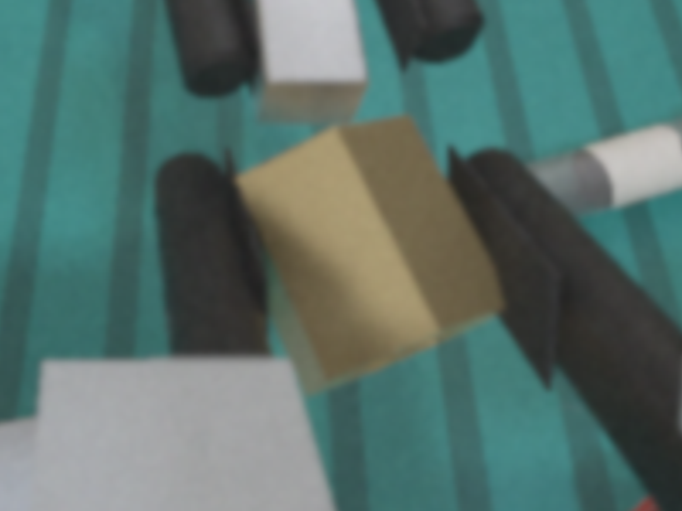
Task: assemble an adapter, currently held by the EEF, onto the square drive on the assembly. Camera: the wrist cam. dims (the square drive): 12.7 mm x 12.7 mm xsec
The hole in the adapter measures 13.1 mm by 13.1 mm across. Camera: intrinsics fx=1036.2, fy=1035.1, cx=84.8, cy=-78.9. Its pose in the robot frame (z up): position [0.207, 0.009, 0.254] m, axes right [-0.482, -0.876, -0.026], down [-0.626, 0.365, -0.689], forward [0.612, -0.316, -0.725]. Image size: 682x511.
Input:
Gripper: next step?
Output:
Swing the adapter's rear end 18 deg left and 9 deg towards the camera, pivoting on its leading end. Move the adapter 1 mm right and 3 mm towards the camera. Then slide it straight on.
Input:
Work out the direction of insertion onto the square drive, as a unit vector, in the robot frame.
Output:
[0.87, -0.48, 0.13]
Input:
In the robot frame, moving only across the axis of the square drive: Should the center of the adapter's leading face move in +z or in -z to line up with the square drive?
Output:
+z
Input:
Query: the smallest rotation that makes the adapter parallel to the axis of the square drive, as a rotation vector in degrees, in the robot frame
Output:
[5, 3, -19]
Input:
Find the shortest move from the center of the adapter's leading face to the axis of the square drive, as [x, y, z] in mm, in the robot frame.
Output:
[-0.4, 0.1, 2.7]
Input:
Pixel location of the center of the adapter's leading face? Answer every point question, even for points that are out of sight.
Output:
[313, 162]
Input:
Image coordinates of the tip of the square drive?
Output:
[310, 103]
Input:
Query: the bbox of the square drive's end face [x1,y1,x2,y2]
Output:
[255, 79, 370, 125]
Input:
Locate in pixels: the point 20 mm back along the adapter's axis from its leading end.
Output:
[390, 319]
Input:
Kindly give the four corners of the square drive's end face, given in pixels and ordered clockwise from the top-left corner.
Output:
[266, 80], [370, 79], [351, 123], [255, 125]
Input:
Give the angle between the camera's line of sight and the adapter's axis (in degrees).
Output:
77 deg
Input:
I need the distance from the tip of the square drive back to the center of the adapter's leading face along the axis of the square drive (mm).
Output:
7 mm
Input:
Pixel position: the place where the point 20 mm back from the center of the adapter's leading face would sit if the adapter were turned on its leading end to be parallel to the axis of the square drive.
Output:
[336, 327]
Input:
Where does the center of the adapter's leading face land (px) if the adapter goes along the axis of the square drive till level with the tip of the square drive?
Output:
[306, 112]
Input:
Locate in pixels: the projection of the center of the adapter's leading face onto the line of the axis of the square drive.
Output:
[318, 153]
